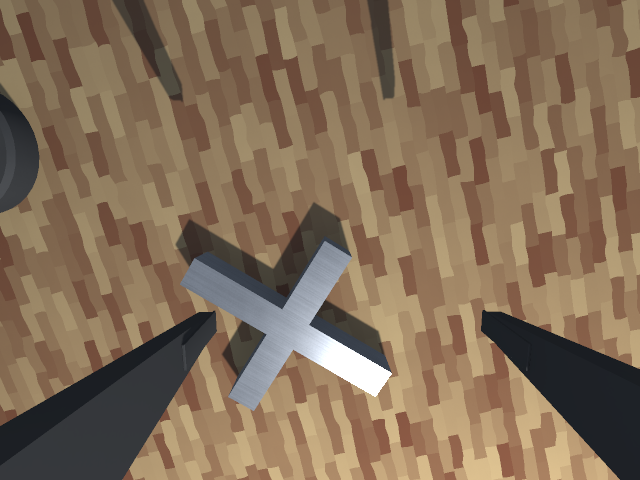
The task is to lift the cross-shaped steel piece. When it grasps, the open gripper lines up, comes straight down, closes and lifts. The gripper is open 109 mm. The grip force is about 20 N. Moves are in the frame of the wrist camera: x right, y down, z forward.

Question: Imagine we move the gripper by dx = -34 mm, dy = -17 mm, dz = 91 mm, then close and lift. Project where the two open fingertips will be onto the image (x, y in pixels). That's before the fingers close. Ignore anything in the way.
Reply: (210, 263) and (365, 263)

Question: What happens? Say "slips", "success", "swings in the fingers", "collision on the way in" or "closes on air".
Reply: collision on the way in
